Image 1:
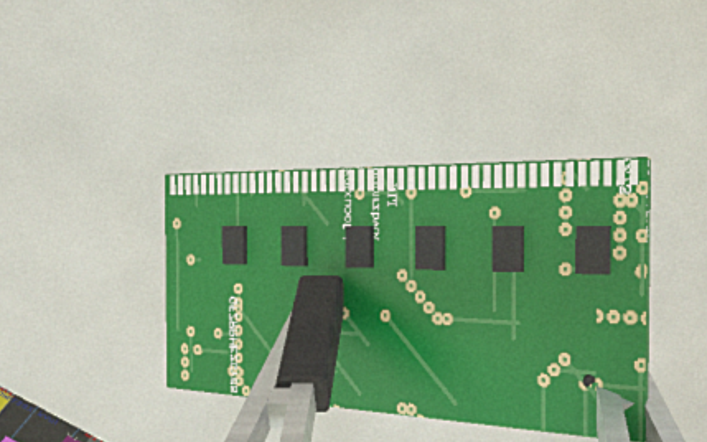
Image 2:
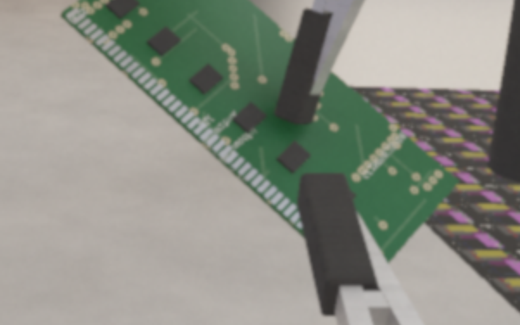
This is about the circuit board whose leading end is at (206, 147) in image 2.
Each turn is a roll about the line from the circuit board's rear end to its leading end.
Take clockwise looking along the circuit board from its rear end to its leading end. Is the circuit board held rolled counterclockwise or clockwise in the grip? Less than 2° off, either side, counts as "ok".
counterclockwise
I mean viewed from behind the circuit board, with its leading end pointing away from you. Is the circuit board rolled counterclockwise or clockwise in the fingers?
counterclockwise
